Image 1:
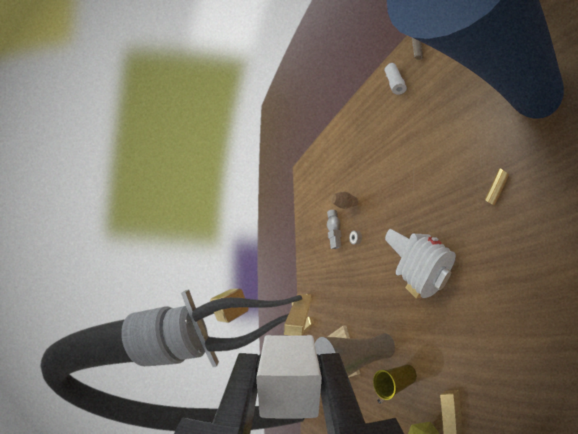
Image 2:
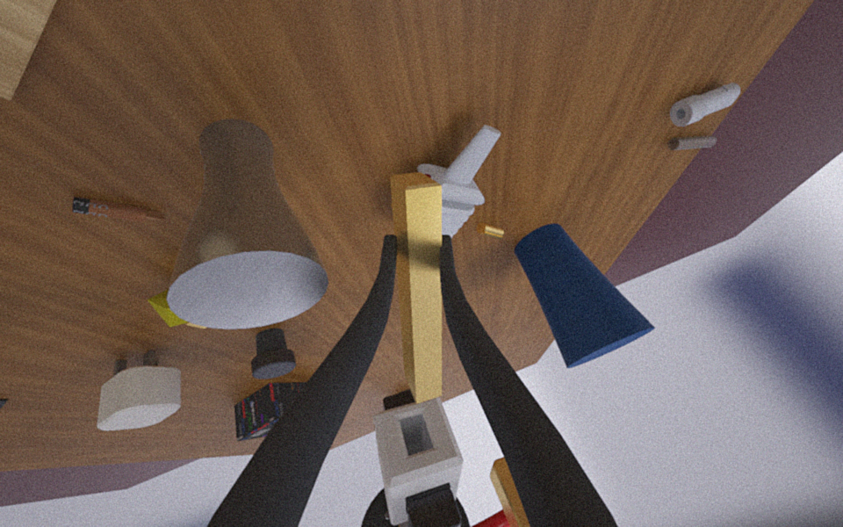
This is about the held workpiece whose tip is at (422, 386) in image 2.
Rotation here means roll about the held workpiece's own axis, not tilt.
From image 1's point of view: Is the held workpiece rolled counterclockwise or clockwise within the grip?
clockwise

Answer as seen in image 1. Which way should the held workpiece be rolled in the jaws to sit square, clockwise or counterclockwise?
counterclockwise
